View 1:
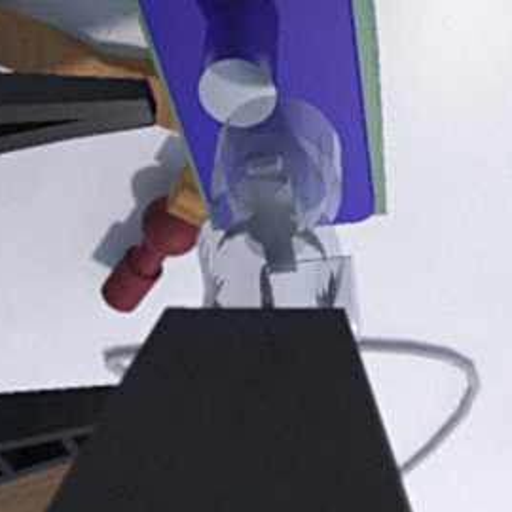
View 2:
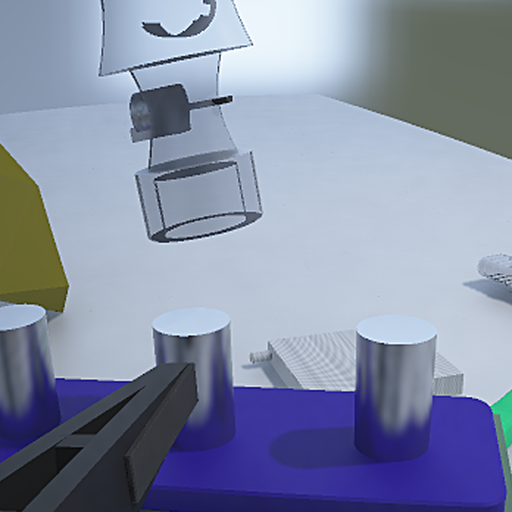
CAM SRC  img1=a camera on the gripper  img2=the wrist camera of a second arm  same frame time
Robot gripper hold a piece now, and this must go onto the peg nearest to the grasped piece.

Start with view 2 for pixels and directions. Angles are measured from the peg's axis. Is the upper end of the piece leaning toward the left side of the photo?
Yes
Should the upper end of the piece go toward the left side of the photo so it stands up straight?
No
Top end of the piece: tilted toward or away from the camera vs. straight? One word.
away
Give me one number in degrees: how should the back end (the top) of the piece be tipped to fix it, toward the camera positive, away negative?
+3.7°
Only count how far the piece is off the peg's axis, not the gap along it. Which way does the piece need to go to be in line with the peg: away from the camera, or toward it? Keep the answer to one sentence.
It needs to go toward the camera.
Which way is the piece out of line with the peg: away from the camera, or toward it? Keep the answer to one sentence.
It is out of line away from the camera.
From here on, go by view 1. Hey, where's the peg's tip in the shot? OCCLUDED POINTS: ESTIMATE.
(237,94)
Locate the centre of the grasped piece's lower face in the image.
(279,153)
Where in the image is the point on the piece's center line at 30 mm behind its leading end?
(270,279)
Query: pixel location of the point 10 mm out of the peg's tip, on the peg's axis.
(234,136)
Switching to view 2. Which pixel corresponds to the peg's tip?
(191,321)
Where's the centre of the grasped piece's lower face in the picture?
(205,226)
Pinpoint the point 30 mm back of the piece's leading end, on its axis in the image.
(171,38)
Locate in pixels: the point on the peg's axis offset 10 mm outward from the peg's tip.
(187,259)
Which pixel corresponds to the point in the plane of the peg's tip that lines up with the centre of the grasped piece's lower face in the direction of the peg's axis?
(209,306)
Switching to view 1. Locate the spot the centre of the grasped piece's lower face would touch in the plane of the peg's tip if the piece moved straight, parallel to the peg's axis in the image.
(281,96)
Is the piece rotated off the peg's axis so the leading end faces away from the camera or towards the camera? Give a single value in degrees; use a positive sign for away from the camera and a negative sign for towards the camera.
9.6
